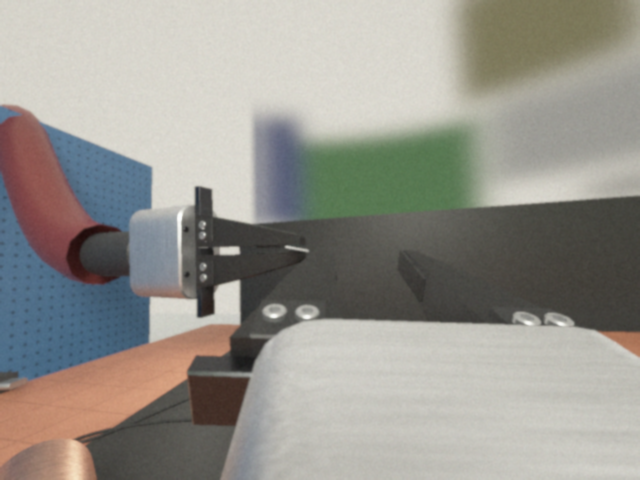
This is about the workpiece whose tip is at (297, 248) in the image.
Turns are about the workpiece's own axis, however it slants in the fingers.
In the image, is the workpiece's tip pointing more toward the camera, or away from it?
Toward
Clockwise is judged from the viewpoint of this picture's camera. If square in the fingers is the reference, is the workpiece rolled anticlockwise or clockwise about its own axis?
Clockwise
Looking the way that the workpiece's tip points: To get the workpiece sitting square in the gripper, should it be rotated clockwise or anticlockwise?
Clockwise
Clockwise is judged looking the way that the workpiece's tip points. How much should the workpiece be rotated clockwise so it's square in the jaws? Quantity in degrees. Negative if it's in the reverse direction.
12
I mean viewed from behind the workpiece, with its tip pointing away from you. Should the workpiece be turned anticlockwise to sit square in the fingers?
No
